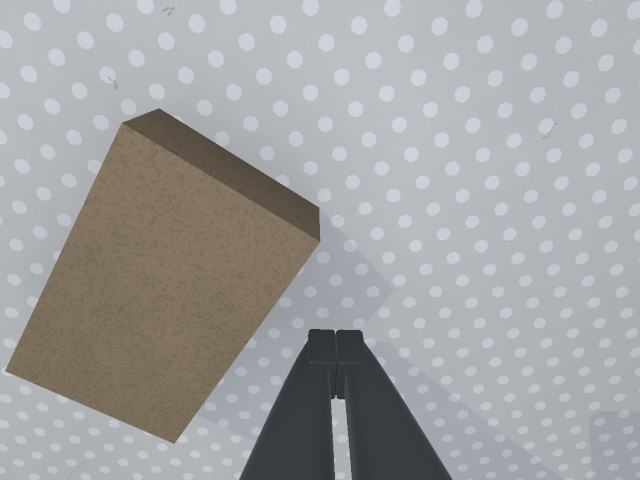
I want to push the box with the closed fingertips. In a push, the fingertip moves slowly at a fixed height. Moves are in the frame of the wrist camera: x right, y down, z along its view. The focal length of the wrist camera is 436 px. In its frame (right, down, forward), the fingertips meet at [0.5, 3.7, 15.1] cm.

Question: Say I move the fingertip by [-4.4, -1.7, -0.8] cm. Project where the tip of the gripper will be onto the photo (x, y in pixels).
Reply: [200, 300]

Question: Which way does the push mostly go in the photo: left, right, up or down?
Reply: left

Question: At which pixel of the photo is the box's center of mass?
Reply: [167, 286]

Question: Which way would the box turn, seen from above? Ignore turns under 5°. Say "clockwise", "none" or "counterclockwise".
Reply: none
